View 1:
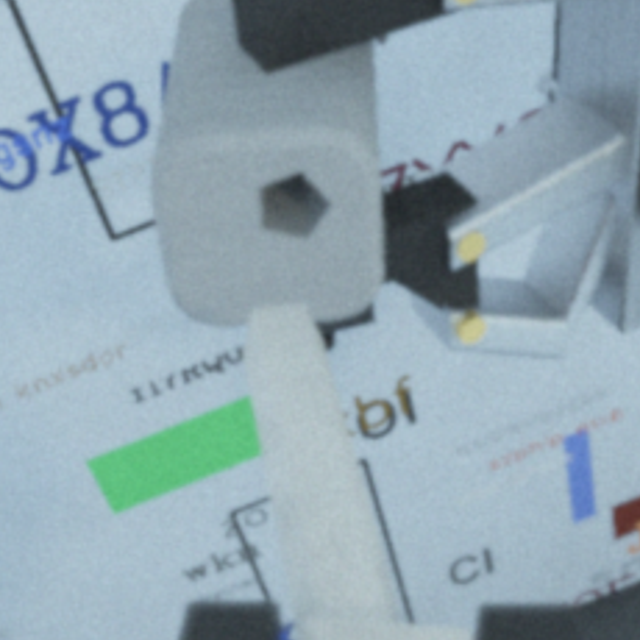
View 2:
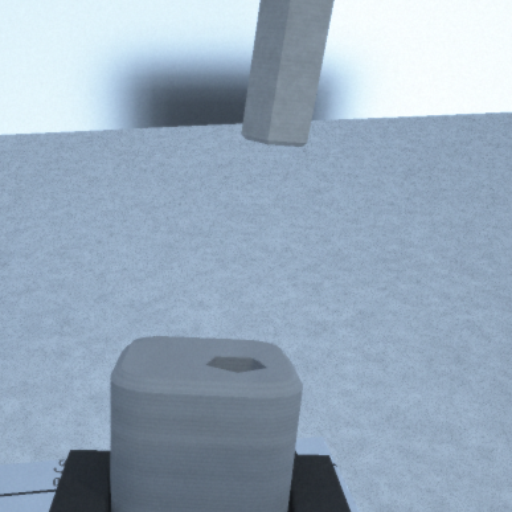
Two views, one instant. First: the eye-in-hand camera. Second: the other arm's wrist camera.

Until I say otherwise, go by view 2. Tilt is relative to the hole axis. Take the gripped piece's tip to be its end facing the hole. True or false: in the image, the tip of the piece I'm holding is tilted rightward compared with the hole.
False
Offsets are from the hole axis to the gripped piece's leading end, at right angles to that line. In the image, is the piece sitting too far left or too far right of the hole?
Right
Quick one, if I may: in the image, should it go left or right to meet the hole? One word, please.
left
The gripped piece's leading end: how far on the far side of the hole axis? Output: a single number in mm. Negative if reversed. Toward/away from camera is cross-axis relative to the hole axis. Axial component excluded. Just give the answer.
0.6
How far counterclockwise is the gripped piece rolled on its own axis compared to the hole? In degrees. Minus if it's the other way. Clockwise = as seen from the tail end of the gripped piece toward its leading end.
-19
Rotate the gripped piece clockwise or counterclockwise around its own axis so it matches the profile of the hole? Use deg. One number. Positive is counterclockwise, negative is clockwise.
19
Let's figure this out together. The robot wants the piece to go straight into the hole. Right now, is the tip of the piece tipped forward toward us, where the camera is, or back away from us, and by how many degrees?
Back away from us, 9 degrees.
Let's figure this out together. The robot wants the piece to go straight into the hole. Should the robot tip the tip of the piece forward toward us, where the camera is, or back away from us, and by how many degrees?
Forward toward us, 9 degrees.
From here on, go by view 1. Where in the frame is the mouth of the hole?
(291, 207)
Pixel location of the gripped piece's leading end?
(281, 334)
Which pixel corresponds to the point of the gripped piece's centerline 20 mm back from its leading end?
(308, 449)
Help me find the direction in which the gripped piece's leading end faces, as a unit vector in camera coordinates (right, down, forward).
[-0.13, -0.67, 0.73]
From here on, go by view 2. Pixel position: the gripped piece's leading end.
(275, 142)
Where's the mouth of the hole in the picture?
(235, 363)
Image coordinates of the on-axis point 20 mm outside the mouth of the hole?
(247, 217)
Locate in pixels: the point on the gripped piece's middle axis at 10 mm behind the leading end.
(291, 49)
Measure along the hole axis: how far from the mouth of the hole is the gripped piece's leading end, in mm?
29.1 mm
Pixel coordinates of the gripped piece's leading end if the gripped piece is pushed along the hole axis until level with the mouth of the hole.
(255, 363)
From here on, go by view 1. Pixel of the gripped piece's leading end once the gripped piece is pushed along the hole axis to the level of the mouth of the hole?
(287, 186)
